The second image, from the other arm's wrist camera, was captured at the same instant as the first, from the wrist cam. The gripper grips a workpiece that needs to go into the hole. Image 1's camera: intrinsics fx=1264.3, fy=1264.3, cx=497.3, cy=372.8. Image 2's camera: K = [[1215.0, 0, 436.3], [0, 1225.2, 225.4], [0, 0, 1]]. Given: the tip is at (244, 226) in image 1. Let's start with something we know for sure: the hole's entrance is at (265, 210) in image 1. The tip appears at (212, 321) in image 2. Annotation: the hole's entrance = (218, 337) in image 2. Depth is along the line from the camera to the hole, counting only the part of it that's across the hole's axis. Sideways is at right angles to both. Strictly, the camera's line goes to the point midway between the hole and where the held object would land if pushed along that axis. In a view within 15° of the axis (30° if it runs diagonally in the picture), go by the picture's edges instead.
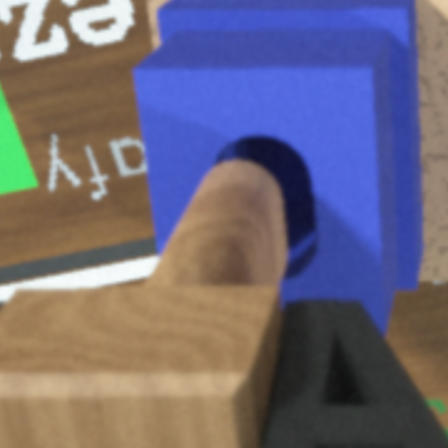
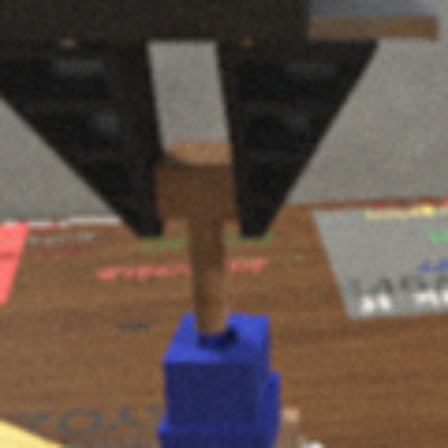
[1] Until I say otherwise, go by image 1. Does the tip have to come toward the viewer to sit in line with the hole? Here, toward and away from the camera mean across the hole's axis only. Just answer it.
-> yes

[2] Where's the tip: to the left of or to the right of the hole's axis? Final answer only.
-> left

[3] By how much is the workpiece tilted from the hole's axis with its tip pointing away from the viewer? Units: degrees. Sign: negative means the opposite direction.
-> -3

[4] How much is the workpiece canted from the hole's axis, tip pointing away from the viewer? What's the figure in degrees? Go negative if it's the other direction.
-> -3
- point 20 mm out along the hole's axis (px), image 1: (222, 293)
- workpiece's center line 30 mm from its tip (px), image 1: (169, 392)
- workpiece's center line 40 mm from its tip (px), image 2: (202, 167)
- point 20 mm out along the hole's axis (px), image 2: (213, 261)
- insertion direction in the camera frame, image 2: [-0.01, 0.94, 0.33]
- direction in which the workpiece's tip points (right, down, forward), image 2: [-0.01, 0.92, 0.39]
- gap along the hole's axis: 0.42 cm
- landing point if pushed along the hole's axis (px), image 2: (213, 337)
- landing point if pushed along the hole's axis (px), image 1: (252, 210)

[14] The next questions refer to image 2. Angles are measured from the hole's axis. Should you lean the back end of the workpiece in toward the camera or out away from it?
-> away
